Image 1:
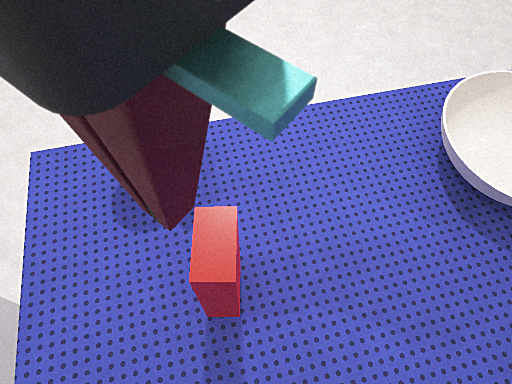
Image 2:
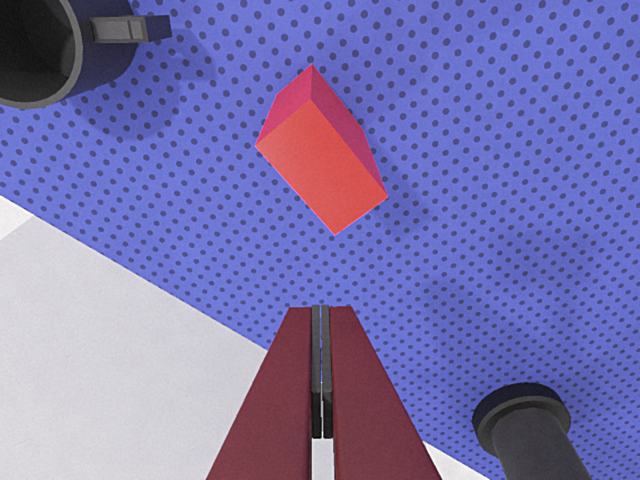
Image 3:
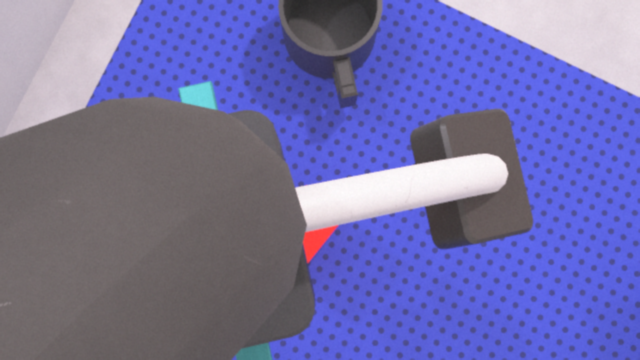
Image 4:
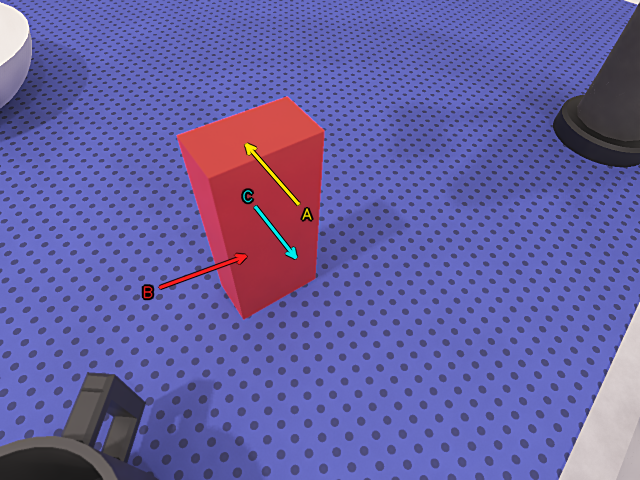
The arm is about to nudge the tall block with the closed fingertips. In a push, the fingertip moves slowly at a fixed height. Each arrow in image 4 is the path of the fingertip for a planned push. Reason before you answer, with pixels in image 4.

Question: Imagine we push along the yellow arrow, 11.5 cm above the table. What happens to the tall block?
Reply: Center of mass: [262, 224]
Path: [298, 203] to [246, 145]
The push is 11.5 cm up, and the edge of the base is 1.6 cm past the center of mass.
Tipping takes table friction over about 0.1, and most tables have more.
Answer: It starts to tip over.
